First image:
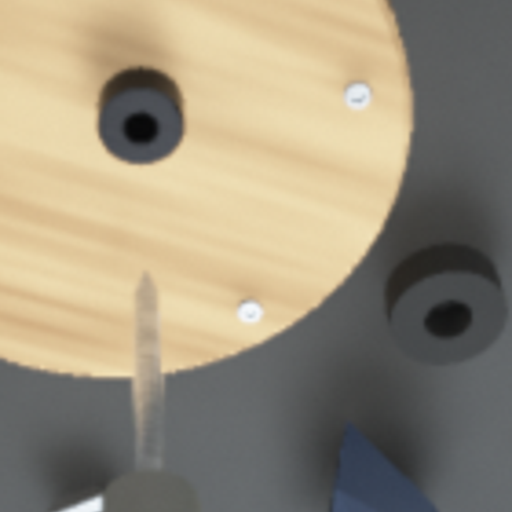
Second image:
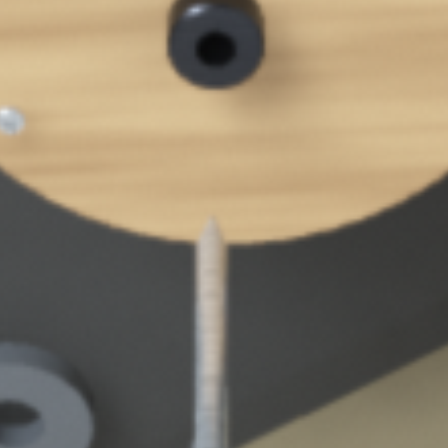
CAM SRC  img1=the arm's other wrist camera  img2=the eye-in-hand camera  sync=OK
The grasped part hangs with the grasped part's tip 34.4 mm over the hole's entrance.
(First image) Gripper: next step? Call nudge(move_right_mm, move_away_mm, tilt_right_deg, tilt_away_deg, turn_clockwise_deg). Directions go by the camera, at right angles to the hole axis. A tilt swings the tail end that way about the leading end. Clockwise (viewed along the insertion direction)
nudge(-0.6, 0.0, 0, 0, 0)
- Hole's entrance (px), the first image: (140, 128)
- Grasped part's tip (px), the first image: (146, 271)
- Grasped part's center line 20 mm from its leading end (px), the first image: (147, 373)
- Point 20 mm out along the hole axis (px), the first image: (141, 207)
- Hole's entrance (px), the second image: (215, 49)
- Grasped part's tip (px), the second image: (211, 217)
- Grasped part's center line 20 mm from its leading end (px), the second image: (211, 336)
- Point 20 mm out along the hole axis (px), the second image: (216, 141)
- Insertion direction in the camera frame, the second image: [0.00, -0.72, 0.70]
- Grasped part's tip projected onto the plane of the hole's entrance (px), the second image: (211, 51)
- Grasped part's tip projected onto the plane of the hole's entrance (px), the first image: (145, 128)

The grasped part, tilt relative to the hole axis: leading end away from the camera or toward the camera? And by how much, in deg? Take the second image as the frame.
Toward, 0.3°
